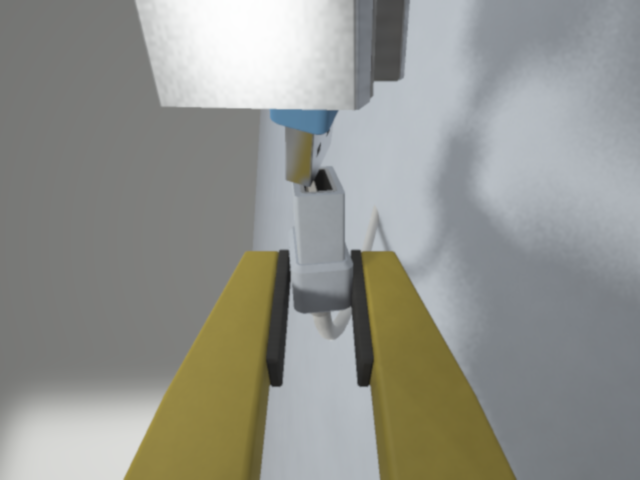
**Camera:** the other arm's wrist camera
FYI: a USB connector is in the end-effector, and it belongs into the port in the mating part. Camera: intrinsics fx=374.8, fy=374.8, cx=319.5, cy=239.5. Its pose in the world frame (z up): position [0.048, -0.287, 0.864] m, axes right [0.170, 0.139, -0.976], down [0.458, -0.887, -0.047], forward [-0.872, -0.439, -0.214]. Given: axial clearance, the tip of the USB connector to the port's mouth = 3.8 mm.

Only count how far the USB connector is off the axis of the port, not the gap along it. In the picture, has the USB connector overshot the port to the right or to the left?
It has overshot to the left.
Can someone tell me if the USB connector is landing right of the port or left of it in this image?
It's landing left of it.
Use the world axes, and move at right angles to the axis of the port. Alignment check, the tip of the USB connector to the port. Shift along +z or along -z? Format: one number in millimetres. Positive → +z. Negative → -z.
-1
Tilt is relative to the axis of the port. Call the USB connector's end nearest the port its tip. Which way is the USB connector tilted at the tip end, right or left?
Left
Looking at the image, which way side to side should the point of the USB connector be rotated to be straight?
Right
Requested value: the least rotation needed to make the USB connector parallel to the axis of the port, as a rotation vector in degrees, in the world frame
[1, -5, 27]
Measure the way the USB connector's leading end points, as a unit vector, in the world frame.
[-0.46, -0.88, -0.14]
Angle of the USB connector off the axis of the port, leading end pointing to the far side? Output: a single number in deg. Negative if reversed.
27.3
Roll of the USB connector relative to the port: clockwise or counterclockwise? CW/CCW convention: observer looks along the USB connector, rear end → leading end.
Clockwise
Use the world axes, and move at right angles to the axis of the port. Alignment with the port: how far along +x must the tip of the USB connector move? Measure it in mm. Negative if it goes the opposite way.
-1
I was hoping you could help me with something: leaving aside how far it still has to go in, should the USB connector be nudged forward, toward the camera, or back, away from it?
back
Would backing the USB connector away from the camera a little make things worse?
No
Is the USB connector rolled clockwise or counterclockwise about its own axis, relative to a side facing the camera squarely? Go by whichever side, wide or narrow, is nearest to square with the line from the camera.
Clockwise
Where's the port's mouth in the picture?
[315, 179]
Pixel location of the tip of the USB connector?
[309, 161]
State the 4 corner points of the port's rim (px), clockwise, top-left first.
[300, 170], [324, 169], [333, 190], [305, 192]
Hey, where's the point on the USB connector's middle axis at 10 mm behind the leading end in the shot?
[312, 113]
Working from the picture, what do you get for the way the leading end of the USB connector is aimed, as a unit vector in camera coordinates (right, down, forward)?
[-0.07, 0.57, 0.82]
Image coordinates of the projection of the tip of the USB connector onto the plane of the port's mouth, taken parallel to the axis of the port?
[310, 182]
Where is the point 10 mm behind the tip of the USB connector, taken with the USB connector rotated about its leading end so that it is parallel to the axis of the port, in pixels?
[306, 101]
